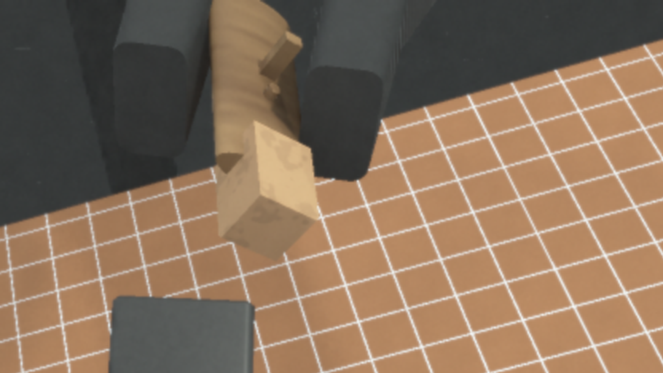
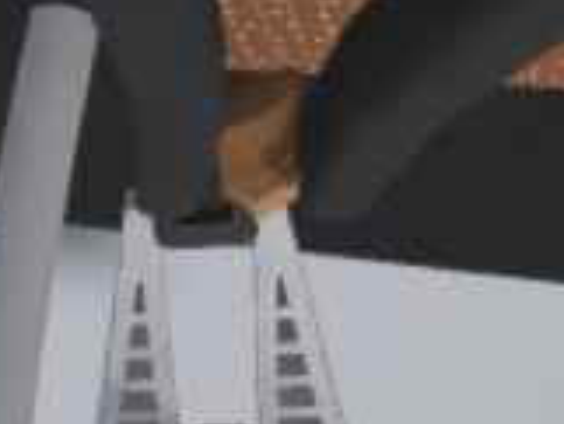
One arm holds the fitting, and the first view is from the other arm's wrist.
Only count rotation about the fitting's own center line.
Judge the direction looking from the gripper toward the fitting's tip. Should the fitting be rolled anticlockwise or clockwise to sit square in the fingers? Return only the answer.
Clockwise
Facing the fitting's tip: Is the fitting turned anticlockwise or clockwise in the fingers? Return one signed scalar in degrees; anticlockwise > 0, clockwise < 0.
-32
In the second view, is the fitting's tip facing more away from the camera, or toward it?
Away
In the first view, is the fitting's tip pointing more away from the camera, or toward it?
Toward
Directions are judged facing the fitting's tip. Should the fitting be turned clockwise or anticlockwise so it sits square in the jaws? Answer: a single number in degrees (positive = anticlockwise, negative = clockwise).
32
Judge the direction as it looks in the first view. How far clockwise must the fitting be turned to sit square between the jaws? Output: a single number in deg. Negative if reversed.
-32
